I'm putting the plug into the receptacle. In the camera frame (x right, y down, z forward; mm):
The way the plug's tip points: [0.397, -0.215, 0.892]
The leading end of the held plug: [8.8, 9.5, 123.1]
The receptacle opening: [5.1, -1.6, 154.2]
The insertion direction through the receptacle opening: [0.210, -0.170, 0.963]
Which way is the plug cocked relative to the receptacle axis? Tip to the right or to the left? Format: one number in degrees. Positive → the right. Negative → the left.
11

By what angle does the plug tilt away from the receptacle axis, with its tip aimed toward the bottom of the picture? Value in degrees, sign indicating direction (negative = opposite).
-3

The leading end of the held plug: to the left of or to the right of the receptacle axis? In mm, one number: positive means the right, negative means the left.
10.4

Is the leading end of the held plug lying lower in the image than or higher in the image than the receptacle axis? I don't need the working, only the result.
lower
